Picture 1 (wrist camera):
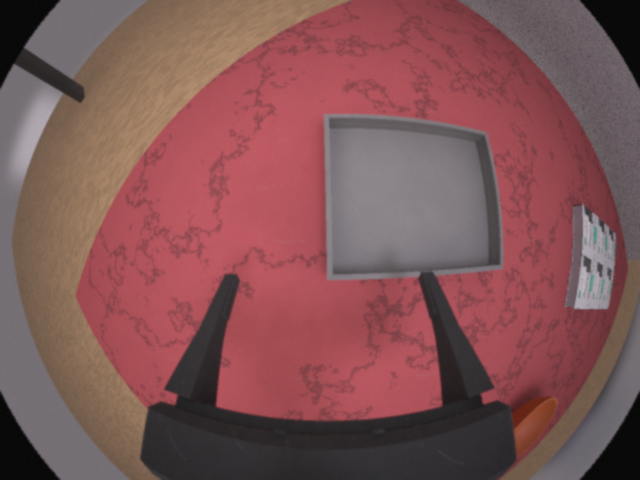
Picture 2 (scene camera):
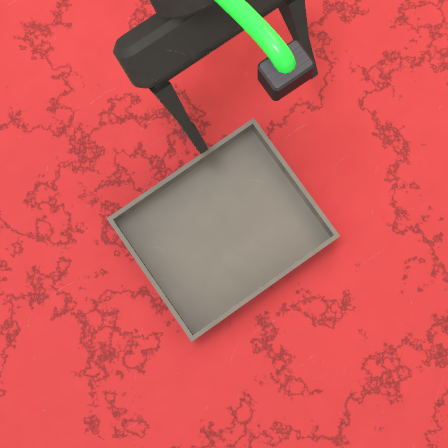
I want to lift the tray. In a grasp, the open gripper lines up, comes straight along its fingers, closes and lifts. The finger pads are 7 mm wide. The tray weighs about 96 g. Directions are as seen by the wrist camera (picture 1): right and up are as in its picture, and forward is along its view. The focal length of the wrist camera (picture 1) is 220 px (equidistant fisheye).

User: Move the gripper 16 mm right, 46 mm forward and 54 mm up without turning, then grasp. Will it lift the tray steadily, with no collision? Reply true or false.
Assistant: true

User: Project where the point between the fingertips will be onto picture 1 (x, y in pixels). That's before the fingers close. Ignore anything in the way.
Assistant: (347, 198)

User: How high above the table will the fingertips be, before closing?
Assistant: 11 mm

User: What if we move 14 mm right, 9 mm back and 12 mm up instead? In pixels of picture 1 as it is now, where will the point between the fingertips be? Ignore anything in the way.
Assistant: (356, 258)
